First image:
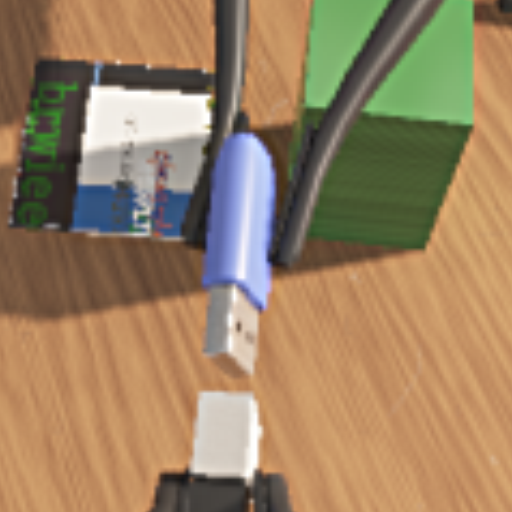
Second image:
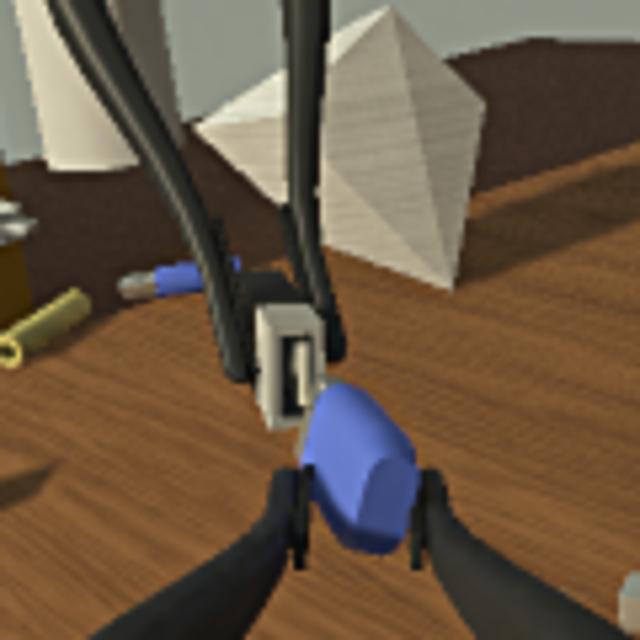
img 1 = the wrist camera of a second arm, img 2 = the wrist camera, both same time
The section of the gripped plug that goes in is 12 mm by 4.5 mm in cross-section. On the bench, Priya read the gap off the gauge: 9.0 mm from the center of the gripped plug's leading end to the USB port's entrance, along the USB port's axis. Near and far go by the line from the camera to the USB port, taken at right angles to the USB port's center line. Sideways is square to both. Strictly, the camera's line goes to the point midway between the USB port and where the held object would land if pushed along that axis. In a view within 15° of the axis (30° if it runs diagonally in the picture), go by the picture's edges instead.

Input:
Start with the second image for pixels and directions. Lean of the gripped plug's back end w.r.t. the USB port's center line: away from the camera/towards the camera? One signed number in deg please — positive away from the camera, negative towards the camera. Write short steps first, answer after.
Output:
Tip at (318, 415)
30 mm back along its center line: (365, 479)
If it were straight, that would be at (365, 494)
The difference has a component of 12.3 px towards the camera
At about 7.66 px/mm, that's 12.3 / 7.66 = 1.6 mm
Its back end leans asin(1.6 / 30) = 3° that way, so its tip points away from the camera
=> -3
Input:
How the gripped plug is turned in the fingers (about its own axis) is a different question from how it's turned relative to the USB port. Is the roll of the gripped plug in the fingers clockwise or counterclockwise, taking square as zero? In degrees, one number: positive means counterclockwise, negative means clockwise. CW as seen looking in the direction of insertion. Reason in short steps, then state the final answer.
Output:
Across its tip, its midline runs from (308, 456) to (329, 375)
Square in the fingers, that would run from (318, 457) to (319, 374)
So it's rolled about 14° clockwise
=> -14
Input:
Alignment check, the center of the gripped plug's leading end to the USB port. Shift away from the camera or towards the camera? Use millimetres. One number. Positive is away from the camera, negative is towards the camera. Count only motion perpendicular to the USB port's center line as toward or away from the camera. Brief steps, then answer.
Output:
The second image: tip at (318, 415), USB port at (297, 376)
The first image: tip at (228, 366), USB port at (231, 410)
Let g be the gap along the axis, d the offset away from the second image's camera, and s the offset to the right in the second image
s ≈ -0.2 mm
In the second image it looks 6.3 mm out along the axis: 0.33 g + 0.94 d = 6.3
In the first image it looks 7.3 mm out along the axis: 0.94 g - 0.32 d + 0.12 s = 7.3
Solving: g = 9.0 mm, d = 3.5 mm
=> -3.5
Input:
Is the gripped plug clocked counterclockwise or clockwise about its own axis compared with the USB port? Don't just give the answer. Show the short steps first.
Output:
Across its tip, its midline runs from (308, 456) to (329, 375)
Matched to the USB port, that would run from (320, 456) to (317, 374)
So it's rolled about 16° clockwise
=> Clockwise
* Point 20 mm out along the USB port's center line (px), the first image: (242, 297)
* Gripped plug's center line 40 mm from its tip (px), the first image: (247, 152)
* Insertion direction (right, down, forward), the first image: [-0.09, 0.92, -0.39]
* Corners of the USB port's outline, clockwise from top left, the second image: (278, 336), (313, 334), (315, 416), (280, 419)
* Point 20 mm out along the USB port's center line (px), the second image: (322, 419)
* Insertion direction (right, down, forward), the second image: [-0.22, -0.25, 0.94]
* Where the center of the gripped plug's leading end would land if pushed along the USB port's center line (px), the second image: (307, 396)
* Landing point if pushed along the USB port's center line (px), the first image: (223, 417)
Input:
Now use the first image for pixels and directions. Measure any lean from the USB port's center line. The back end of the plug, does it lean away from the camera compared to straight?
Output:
No
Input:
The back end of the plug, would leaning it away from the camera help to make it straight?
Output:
Yes
